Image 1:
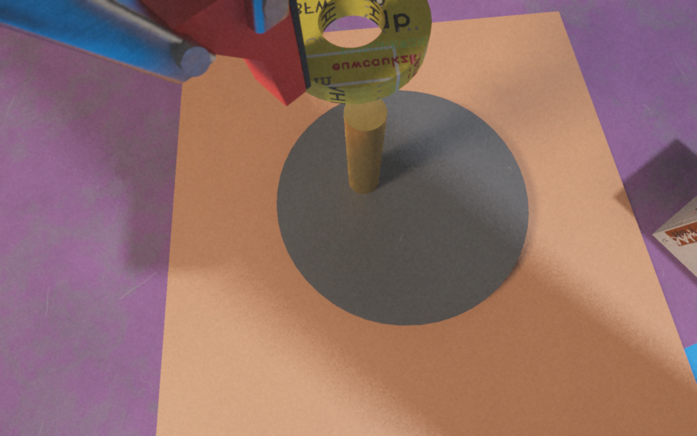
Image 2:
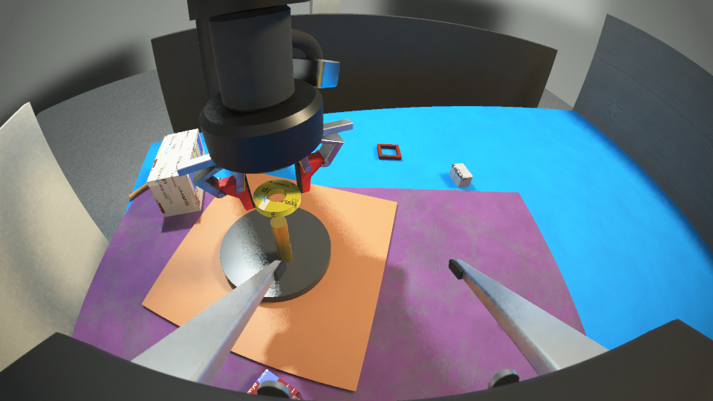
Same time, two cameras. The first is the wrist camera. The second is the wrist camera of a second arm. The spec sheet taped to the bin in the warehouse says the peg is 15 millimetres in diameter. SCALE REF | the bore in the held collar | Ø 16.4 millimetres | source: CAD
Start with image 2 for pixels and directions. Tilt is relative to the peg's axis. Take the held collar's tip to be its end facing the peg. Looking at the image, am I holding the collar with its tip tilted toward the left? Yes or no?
Yes
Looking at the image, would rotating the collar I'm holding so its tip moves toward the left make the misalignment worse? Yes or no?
Yes
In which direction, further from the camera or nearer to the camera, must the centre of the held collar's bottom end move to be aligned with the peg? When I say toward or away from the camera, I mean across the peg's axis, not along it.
further
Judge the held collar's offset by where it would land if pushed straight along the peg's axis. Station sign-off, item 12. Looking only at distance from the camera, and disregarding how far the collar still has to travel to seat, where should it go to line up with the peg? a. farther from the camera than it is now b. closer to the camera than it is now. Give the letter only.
a
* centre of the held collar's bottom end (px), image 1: (352, 40)
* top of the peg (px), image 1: (365, 111)
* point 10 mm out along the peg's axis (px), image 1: (365, 92)
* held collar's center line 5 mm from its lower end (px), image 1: (351, 24)
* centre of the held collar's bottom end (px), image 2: (277, 200)
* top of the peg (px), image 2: (278, 221)
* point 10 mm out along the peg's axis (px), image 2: (276, 214)
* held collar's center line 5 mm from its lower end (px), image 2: (276, 195)
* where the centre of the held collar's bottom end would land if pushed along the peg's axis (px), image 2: (281, 223)
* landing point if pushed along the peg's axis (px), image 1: (354, 109)
